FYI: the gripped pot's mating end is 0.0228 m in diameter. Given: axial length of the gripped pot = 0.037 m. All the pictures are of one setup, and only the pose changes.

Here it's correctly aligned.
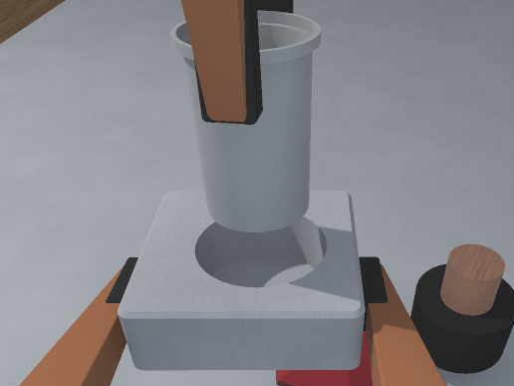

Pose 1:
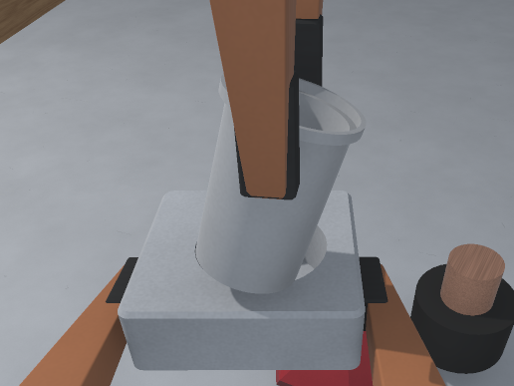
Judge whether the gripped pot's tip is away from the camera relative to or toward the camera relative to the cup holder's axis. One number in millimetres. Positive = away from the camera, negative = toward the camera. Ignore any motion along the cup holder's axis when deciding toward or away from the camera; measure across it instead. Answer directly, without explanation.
-10.2
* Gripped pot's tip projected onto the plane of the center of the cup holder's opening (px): (248, 272)

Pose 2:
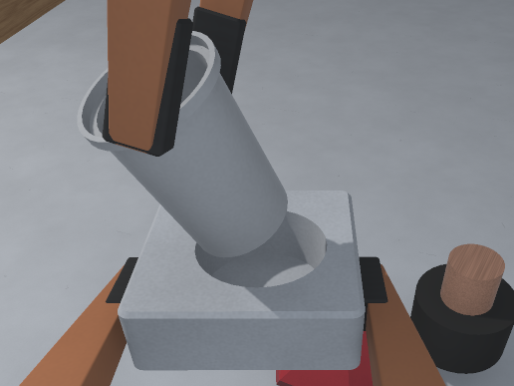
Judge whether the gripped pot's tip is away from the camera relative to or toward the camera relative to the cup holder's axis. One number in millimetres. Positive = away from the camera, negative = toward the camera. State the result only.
-1.6
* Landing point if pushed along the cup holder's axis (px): (244, 249)

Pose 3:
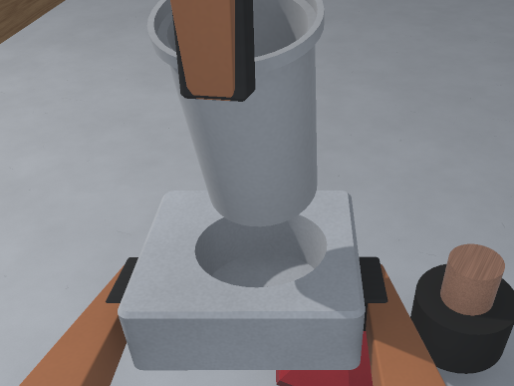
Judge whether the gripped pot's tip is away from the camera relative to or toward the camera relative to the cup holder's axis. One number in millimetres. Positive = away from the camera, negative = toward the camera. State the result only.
-4.7
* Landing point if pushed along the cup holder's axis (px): (267, 256)

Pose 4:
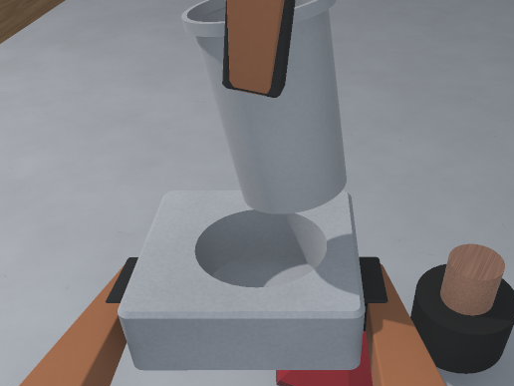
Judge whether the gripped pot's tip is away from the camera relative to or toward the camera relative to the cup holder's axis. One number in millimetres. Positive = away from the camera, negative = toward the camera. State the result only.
-1.9
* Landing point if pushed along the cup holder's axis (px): (295, 247)

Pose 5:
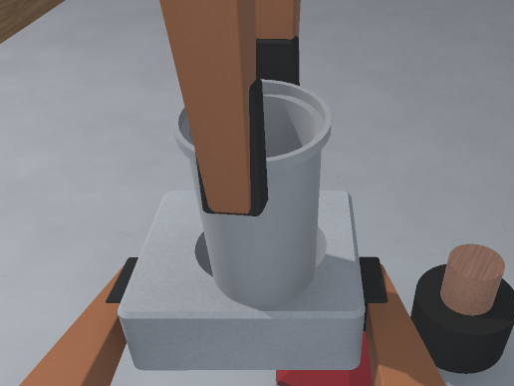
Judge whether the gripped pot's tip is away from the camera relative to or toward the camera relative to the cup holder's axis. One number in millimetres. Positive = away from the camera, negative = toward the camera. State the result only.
-10.5
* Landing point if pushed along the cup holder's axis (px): (264, 271)

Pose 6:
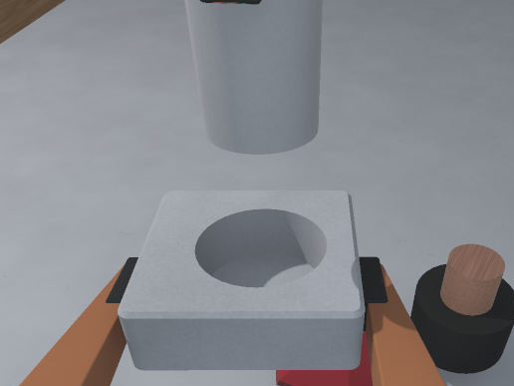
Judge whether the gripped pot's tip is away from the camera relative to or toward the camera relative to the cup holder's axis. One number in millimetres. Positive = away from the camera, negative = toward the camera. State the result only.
-1.1
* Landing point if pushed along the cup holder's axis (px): (269, 246)

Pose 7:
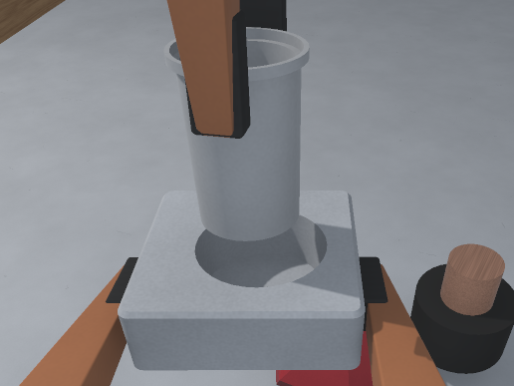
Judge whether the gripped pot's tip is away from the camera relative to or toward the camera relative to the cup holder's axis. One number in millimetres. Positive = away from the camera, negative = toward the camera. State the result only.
+1.9
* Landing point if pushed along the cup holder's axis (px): (252, 240)
